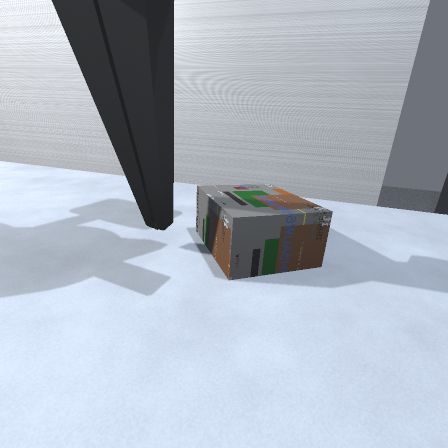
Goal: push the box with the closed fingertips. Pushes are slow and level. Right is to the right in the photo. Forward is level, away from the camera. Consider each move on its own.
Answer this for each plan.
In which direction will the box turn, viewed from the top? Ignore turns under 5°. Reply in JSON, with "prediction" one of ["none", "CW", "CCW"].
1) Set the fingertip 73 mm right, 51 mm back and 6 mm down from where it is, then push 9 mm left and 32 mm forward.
{"prediction": "none"}
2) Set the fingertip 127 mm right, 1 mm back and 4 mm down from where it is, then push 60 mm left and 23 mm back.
{"prediction": "CW"}
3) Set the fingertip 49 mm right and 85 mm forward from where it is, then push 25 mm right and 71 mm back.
{"prediction": "CW"}
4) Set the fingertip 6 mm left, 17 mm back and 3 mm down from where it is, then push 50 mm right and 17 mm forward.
{"prediction": "none"}
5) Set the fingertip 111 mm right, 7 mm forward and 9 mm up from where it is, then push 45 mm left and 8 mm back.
{"prediction": "CW"}
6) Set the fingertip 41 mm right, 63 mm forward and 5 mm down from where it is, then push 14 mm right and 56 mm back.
{"prediction": "none"}
